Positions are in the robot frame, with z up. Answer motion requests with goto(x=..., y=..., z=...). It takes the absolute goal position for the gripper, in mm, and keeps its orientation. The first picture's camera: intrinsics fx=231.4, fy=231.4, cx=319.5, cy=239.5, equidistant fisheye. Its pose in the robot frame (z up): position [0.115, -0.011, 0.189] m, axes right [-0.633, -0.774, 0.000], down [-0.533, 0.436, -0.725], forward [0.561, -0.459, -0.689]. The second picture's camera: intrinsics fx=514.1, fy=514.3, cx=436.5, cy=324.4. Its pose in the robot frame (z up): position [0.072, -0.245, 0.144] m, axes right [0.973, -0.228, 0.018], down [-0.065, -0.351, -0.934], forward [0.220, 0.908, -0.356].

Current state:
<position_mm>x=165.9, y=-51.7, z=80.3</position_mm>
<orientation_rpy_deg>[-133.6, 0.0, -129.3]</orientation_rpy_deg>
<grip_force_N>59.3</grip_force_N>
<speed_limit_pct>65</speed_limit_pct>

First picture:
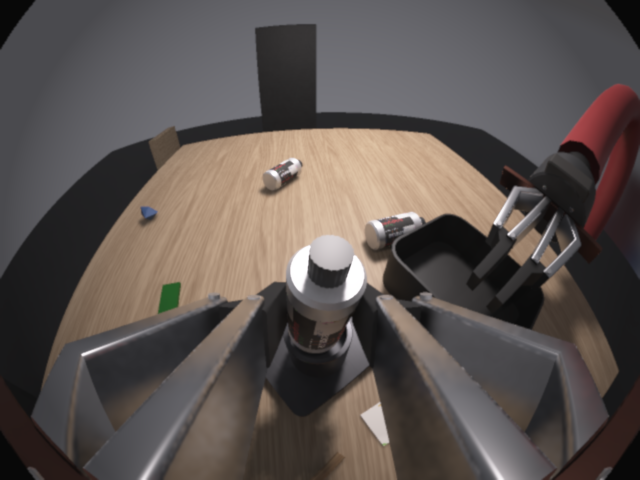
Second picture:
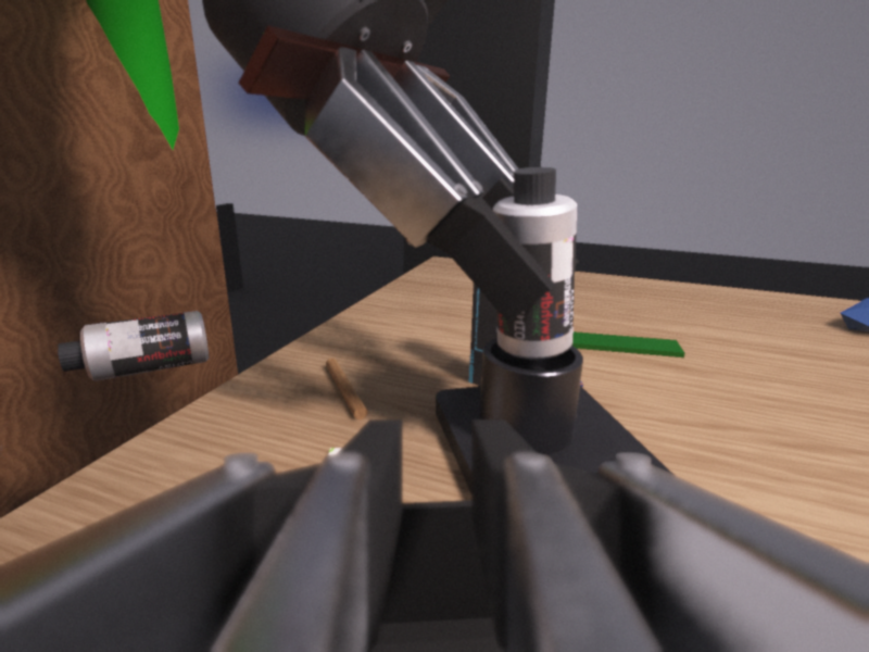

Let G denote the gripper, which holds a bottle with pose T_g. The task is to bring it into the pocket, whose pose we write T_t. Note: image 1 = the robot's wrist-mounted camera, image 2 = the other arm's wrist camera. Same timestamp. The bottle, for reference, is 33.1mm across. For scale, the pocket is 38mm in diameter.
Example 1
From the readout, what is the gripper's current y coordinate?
-51.7
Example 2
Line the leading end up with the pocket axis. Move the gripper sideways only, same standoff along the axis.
goto(x=164.7, y=-53.2, z=80.3)
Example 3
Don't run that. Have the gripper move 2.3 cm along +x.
goto(x=188.9, y=-51.7, z=80.3)
